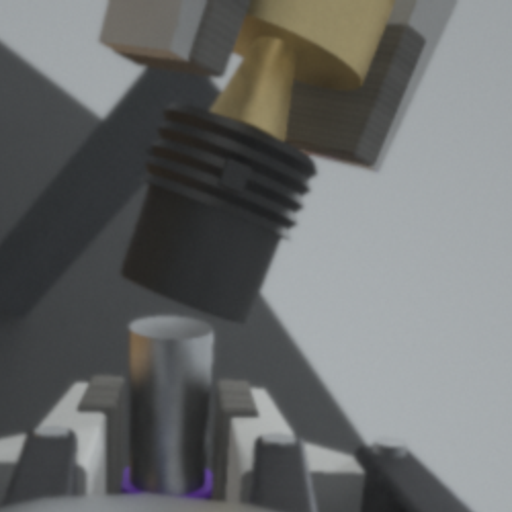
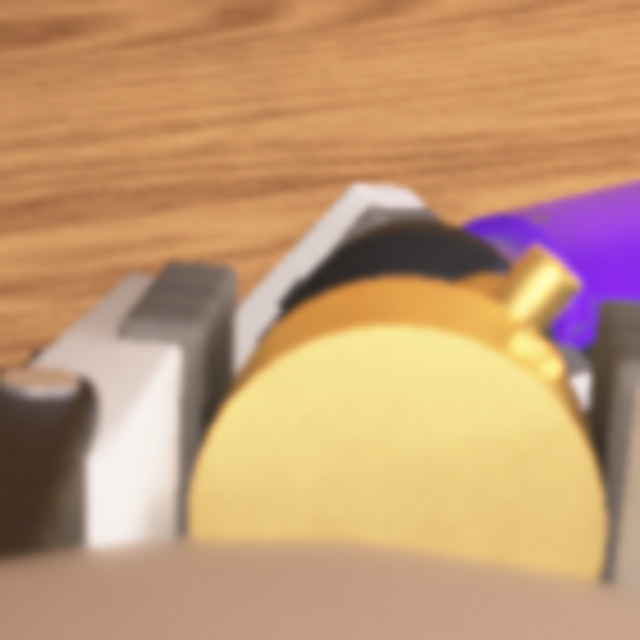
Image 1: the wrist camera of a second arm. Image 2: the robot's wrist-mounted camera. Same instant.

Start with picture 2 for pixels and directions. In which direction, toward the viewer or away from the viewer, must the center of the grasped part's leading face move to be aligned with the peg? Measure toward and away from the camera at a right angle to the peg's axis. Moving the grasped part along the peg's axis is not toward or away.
Away
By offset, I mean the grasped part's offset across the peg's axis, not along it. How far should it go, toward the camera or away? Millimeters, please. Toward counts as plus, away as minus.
-2.8 mm
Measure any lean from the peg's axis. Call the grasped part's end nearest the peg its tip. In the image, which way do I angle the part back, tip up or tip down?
Tip down
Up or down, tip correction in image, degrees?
Down 13°
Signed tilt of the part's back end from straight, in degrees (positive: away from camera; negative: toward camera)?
-16°
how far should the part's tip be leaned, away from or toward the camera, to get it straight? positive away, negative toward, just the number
-16°
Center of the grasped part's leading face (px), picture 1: [184, 298]
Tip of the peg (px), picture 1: [171, 327]
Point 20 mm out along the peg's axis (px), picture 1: [174, 207]
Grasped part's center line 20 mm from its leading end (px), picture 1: [225, 183]
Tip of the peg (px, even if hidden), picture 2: [408, 331]
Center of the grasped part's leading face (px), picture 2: [418, 336]
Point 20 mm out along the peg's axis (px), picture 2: [330, 360]
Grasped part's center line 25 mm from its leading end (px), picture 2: [410, 406]
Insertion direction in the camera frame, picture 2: [0.32, -0.25, 0.91]
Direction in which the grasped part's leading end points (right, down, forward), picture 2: [-0.01, -0.36, 0.93]
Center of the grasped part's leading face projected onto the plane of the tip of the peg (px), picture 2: [434, 330]
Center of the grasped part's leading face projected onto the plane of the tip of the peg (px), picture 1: [183, 324]
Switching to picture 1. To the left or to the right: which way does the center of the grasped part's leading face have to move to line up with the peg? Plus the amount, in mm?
2.1 mm left
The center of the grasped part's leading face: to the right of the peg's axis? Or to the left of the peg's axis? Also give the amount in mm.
2.1 mm right
